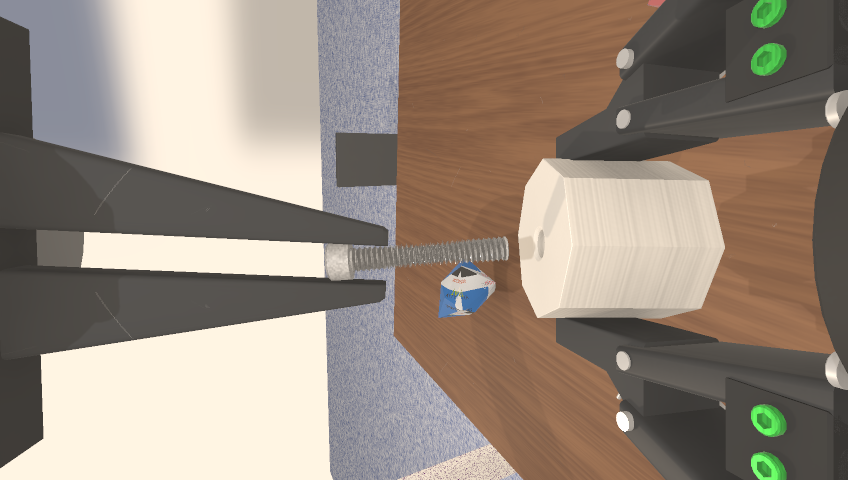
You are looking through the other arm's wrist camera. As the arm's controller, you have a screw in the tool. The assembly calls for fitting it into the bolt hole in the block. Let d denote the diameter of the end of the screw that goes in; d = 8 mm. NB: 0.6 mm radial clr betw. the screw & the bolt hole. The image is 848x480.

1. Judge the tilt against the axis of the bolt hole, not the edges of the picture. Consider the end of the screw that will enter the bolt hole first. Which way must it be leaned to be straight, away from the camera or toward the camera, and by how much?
Away from the camera, 3.3°
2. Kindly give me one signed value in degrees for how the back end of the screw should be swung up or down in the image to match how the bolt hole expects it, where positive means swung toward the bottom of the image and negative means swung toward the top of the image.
-5.0°
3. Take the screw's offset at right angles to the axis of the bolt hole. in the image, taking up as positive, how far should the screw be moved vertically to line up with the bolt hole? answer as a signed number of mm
+1.6 mm
